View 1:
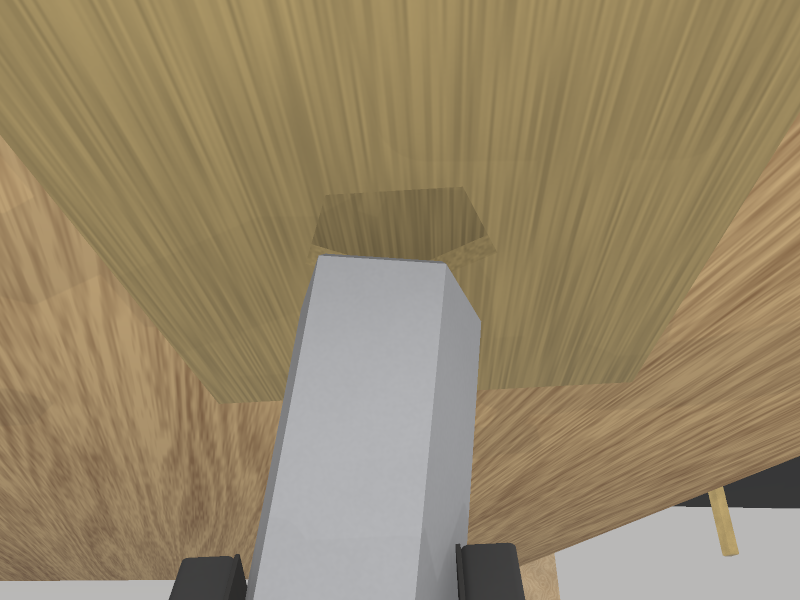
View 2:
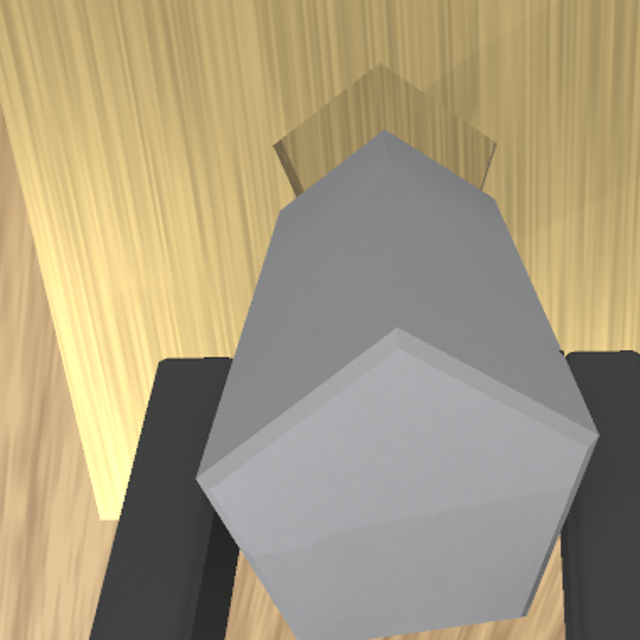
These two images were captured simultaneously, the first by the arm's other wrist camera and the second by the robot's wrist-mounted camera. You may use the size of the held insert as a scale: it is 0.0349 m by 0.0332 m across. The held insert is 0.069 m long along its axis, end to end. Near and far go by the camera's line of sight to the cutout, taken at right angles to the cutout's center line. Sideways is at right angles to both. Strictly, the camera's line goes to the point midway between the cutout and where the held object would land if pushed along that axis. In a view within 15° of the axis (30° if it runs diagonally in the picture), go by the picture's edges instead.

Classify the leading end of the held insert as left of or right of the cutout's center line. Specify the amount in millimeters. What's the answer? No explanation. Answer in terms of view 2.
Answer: Right, 4.0 mm

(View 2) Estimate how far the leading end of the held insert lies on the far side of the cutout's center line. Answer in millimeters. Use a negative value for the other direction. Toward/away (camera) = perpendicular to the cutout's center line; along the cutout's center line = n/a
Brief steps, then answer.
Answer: View 2: leading end at x=391, y=234, cutout at x=387, y=179
View 1: leading end at x=388, y=295, cutout at x=399, y=241
Let g be the gap along the axis, d the offset away from view 2's camera, and s the offset to the right in view 2
s ≈ 4.0 mm
In view 2 it looks 8.3 mm out along the axis: 0.32 g + 0.95 d - 0.04 s = 8.3
In view 1 it looks 10.0 mm out along the axis: 0.84 g - 0.5 d - 0.19 s = 10.0
Solving: g = 15.1 mm, d = 3.8 mm
Final answer: 3.8

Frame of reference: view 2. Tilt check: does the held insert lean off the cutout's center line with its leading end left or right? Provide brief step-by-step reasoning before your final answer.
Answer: Leading end at x=391, y=234
50 mm back along its center line: x=401, y=396
If it were straight, that would be at x=335, y=397
The difference has a component of 61.1 px right
At about 9.09 px/mm, that's 61.1 / 9.09 = 6.7 mm
Its rear end leans asin(6.7 / 50) = 8° that way, so its leading end points left
Final answer: Left

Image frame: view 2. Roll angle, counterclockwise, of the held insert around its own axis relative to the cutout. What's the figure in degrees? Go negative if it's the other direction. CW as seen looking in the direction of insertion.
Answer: 0
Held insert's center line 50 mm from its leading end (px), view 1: x=350, y=580
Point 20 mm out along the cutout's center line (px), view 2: x=371, y=216
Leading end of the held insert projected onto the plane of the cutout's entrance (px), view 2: x=401, y=205
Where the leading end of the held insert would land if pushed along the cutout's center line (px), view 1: x=386, y=228

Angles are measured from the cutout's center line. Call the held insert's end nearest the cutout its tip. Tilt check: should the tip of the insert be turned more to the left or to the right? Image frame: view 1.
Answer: left
